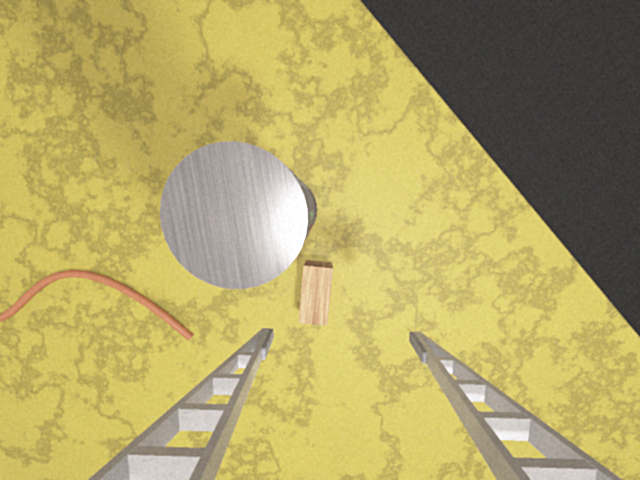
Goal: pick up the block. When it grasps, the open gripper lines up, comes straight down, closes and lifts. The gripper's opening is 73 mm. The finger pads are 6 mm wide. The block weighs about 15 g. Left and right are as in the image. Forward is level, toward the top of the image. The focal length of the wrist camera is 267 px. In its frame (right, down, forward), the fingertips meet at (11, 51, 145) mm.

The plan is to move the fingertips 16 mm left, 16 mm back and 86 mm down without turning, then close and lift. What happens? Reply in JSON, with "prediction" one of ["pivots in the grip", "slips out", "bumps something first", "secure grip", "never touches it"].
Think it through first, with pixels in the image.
Open fingertips: (274, 302) and (358, 304)
Their height above the table: 6 mm
Way in: clear.
The fingers overlap it by 17 mm from their tips.
Width at the pads: 23 mm
Once gripped, the pads press on it head-on.
Weight: about 15 g
Center of mass: (316, 291), 13 mm horizontally from the middle of where it's gripped
The pads can hold that.
Answer: {"prediction": "secure grip"}

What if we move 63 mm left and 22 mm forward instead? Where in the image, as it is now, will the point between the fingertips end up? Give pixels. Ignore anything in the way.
(223, 293)

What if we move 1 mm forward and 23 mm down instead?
(338, 314)

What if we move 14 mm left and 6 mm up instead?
(314, 339)

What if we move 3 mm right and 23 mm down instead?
(343, 316)

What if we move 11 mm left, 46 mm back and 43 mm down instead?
(322, 365)

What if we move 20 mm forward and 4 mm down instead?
(340, 295)

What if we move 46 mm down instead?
(337, 302)
